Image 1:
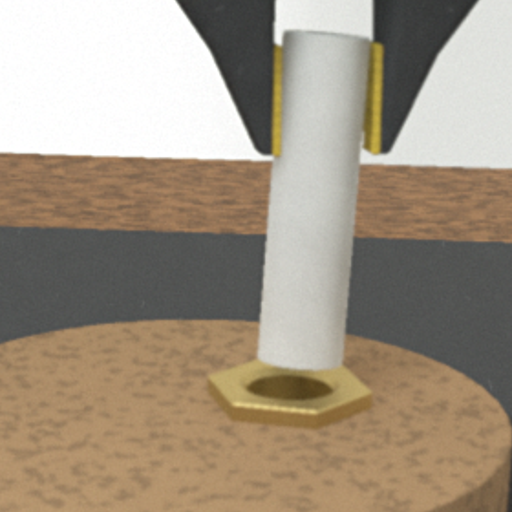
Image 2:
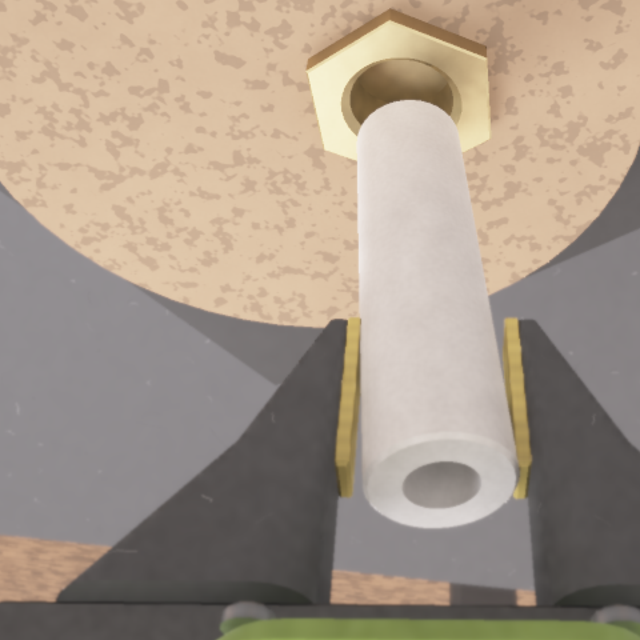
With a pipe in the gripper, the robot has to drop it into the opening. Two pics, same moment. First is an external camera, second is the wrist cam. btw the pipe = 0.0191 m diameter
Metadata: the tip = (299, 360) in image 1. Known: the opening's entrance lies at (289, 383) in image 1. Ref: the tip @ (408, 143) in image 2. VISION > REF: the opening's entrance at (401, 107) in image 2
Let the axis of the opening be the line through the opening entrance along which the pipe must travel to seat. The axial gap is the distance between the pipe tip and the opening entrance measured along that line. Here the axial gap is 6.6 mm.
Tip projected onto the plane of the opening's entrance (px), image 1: (299, 387)
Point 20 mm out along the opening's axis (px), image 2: (398, 179)
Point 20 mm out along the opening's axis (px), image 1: (292, 299)
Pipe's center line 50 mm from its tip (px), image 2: (428, 345)
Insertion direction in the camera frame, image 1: [-0.05, 0.92, 0.38]

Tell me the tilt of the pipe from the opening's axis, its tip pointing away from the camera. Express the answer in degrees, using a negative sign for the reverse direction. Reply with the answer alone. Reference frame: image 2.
6.3

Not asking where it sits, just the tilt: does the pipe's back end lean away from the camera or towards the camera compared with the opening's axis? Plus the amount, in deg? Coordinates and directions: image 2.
Towards, 6.3 deg

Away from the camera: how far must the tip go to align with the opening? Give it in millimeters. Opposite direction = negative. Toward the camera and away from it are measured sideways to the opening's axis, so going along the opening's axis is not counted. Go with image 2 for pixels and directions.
-3.3

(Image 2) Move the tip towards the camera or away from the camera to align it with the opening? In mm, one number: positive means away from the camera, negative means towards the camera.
-3.3
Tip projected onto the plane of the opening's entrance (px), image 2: (408, 120)

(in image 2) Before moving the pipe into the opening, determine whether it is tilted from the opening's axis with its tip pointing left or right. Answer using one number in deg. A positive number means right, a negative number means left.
-4.2

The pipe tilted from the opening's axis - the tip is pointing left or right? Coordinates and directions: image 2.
Left

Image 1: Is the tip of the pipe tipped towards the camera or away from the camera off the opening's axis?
Towards

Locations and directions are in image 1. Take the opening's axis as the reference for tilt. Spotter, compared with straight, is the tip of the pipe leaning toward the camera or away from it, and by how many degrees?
Toward the camera, 7.0°
